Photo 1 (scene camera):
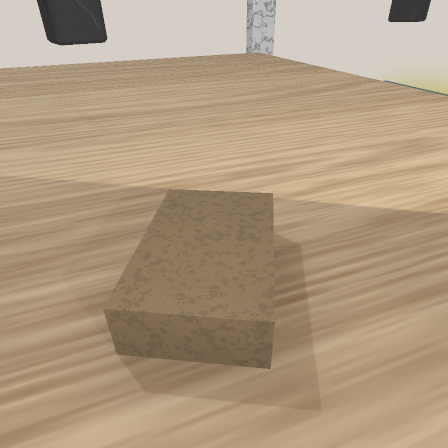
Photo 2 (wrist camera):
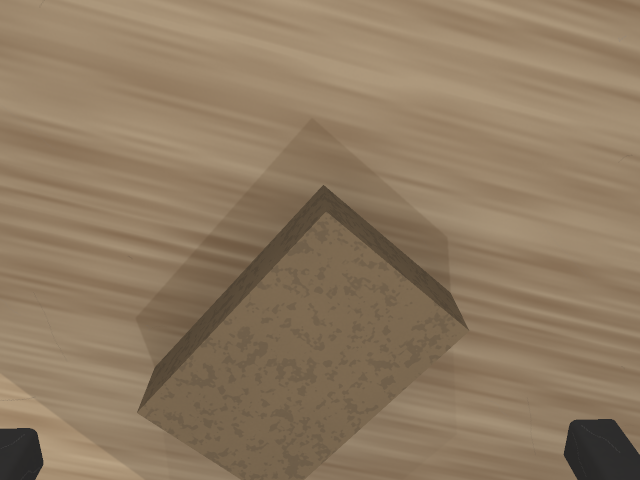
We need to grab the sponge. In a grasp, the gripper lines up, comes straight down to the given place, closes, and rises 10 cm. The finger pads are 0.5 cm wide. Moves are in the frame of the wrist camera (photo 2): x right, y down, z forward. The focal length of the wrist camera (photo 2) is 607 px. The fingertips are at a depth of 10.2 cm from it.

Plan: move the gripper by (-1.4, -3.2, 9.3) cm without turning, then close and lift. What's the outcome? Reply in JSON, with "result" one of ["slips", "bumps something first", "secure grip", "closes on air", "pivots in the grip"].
{"result": "slips"}

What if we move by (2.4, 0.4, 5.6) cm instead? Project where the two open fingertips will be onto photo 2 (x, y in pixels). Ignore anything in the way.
(232, 389) and (569, 384)

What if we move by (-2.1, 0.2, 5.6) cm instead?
(60, 380) and (399, 376)

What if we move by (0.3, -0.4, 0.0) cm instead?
(62, 422) and (585, 414)

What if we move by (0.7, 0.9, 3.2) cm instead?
(142, 436) and (539, 430)

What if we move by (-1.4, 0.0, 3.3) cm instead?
(49, 395) and (445, 389)
